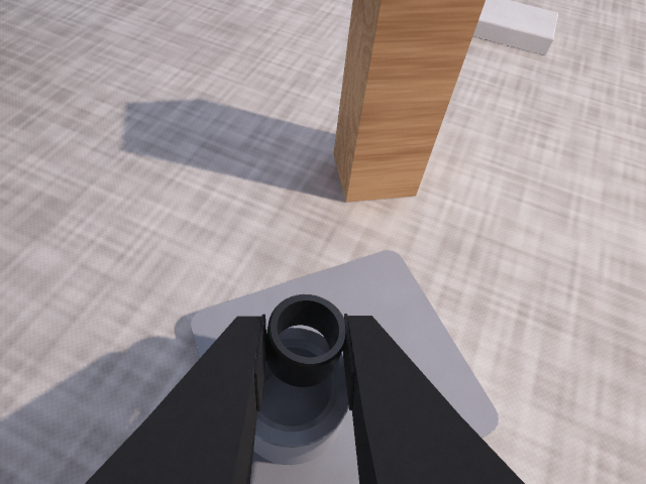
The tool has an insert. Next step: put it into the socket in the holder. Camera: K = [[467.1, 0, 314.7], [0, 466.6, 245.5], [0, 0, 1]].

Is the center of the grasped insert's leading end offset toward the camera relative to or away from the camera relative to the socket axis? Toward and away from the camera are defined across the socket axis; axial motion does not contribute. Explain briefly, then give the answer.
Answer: Lower end at (301, 351), socket at (292, 382)
Gap along the axis ≈ 3.0 mm
Pushed straight in, it lands at (301, 354)
Its miss has a component of 28.2 px away from the camera
Scale that way ≈ 3.18 px/mm
Offset = 28.2 / 3.18 = 8.9 mm
Answer: away

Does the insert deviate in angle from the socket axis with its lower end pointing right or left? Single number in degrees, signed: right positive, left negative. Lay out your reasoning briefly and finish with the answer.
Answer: Lower end at (301, 351)
10 mm back along its center line: (305, 336)
If it were straight, that would be at (302, 337)
The difference has a component of 2.8 px right
At about 3.48 px/mm, that's 2.8 / 3.48 = 0.8 mm
Its upper end leans asin(0.8 / 10) = 5° that way, so its lower end points left
Answer: -5
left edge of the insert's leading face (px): (264, 347)
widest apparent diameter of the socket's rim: 81 px
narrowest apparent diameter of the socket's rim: 79 px
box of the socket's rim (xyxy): [251, 344, 332, 424]
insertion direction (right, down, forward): [-0.06, 0.58, 0.82]
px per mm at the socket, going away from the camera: 3.3
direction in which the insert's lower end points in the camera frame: [-0.14, 0.59, 0.79]
